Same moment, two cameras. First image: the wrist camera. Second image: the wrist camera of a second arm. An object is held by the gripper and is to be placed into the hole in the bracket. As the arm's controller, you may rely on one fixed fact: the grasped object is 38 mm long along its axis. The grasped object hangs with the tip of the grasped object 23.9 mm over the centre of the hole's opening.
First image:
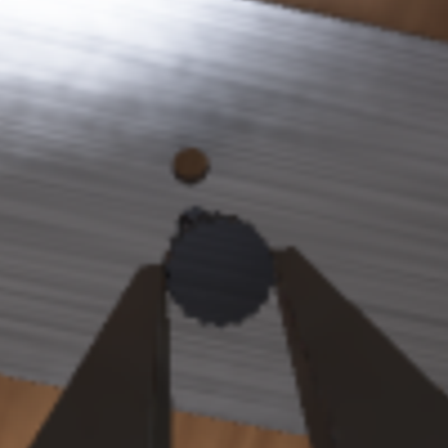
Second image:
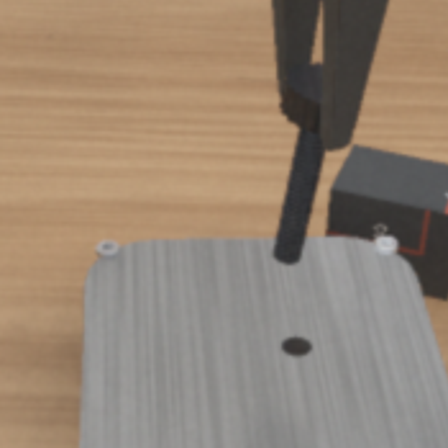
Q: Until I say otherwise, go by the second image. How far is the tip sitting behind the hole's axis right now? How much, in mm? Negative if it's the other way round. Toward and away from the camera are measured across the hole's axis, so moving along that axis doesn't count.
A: -1.7
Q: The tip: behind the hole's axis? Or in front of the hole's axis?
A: in front
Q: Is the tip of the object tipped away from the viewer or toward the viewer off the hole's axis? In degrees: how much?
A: 1° away
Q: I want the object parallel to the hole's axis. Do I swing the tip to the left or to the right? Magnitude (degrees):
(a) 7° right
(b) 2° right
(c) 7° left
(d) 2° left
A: a
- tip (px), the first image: (195, 225)
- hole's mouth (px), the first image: (190, 166)
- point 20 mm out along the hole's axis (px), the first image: (192, 195)
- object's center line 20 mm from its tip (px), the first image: (207, 248)
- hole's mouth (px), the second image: (296, 346)
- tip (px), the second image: (286, 256)
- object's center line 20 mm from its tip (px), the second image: (305, 170)
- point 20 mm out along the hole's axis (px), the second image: (302, 269)
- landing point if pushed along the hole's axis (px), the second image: (280, 350)
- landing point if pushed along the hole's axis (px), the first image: (192, 187)
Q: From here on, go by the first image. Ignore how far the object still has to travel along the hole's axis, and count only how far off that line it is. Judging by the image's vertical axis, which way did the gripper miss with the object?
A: Down
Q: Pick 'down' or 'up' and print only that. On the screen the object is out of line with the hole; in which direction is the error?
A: down
